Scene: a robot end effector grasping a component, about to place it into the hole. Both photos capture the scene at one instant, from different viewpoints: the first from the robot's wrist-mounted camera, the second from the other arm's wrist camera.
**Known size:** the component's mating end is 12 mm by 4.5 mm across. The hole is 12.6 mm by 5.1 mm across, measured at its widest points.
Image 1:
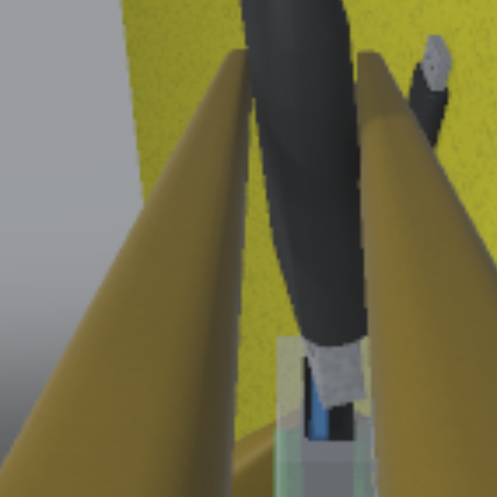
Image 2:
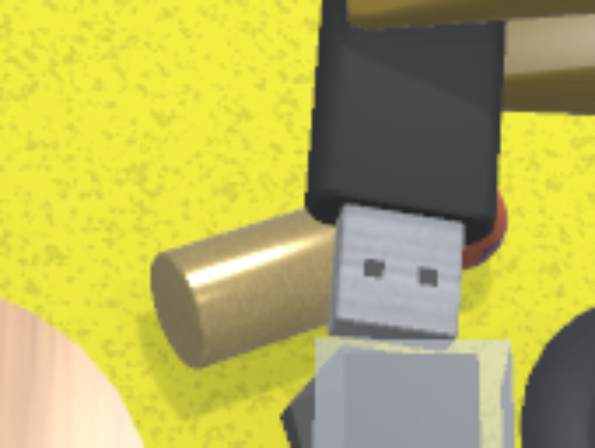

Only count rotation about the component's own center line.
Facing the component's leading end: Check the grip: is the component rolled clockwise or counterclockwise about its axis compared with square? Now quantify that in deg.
Clockwise, 13°

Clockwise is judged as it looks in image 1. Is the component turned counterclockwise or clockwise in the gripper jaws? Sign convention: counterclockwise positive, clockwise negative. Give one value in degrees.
13
